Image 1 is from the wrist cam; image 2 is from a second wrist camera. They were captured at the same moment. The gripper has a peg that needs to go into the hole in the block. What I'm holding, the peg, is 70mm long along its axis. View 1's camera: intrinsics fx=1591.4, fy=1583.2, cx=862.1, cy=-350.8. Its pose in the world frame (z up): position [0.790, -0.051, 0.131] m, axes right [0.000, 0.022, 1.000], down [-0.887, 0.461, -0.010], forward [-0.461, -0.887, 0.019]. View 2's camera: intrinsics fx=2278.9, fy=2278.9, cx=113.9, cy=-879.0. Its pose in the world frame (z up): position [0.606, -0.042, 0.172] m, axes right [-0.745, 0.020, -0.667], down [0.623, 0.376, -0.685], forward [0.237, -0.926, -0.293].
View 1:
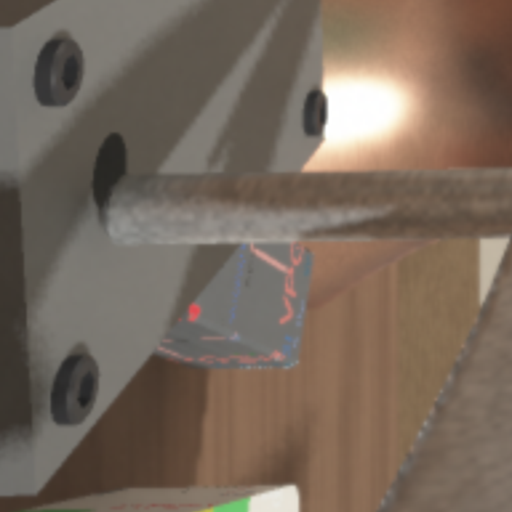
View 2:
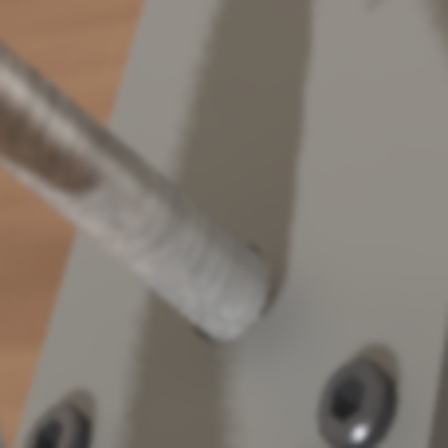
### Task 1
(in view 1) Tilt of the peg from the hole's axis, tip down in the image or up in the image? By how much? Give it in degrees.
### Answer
0 degrees
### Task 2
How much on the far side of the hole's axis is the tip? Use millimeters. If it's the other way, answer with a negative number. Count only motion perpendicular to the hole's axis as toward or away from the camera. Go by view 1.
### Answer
0
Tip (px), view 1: (113, 209)
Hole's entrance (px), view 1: (110, 171)
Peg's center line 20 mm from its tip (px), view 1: (347, 205)
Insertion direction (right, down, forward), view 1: [-1.00, 0.01, -0.02]
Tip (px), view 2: (243, 302)
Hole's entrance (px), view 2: (227, 291)
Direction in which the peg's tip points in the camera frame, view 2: [0.67, 0.69, 0.29]
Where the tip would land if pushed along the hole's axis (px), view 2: (252, 308)
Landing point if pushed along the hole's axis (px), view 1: (103, 209)
